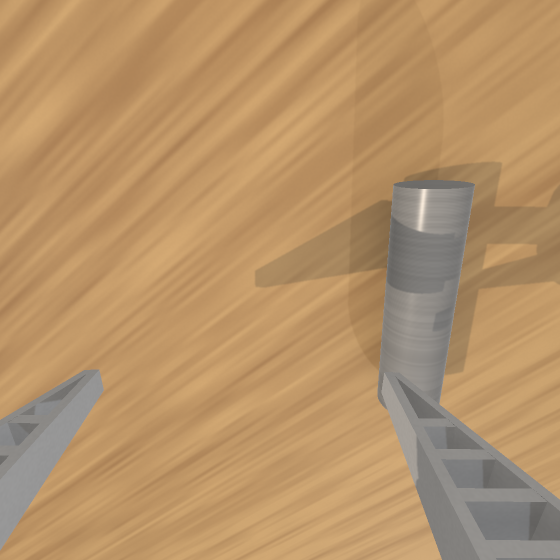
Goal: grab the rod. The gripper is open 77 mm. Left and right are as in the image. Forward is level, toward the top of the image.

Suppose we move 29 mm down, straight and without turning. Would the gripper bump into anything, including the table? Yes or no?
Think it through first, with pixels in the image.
Path of the gripper's tip: [242, 381] to [250, 328]
Height above the table: 48 mm to 19 mm
Nothing is in the way.
Answer: No
